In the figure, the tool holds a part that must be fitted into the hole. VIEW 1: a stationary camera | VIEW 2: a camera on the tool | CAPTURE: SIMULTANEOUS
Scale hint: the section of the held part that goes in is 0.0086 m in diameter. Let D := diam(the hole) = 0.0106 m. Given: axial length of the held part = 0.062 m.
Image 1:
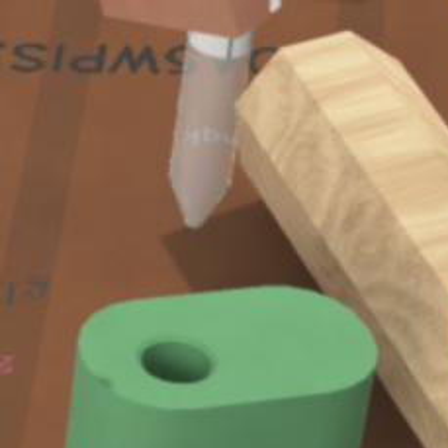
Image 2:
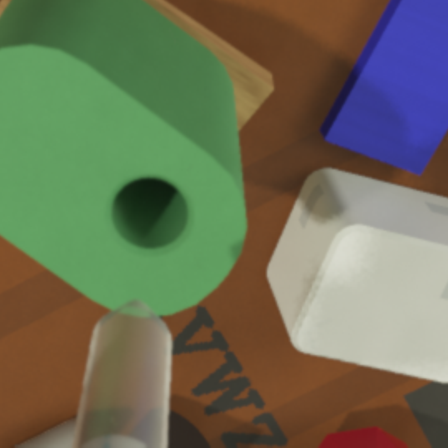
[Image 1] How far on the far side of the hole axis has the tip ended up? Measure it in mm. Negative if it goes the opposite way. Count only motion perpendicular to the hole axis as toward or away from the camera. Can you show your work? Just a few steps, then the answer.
Image 1: tip at (193, 223), hole at (176, 358)
Image 2: tip at (135, 307), hole at (149, 215)
Let g be the gap along the axis, d the offset away from image 1's camera, and s the offset to the right in image 1
s ≈ -0.3 mm
In image 1 it looks 19.7 mm out along the axis: 0.8 g + 0.6 d = 19.7
In image 2 it looks -0.5 mm across the axis (right is positive): -0.83 d - 0.55 s = -0.5
Solving: g = 24.0 mm, d = 0.8 mm
Answer: +0.8
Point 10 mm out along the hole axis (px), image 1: (184, 304)
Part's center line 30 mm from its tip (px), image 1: (219, 45)
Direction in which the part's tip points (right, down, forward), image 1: [-0.24, 0.75, 0.62]
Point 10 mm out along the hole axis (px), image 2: (146, 248)
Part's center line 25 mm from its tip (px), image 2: (120, 439)
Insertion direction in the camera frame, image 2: [0.05, -0.27, 0.96]
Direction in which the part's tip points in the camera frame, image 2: [0.06, -0.27, 0.96]
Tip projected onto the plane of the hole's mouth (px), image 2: (145, 220)
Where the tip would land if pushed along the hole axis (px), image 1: (175, 355)
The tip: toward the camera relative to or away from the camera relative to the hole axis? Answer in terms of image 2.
Away
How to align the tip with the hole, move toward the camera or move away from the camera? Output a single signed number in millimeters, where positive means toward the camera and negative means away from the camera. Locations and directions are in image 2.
+0.7
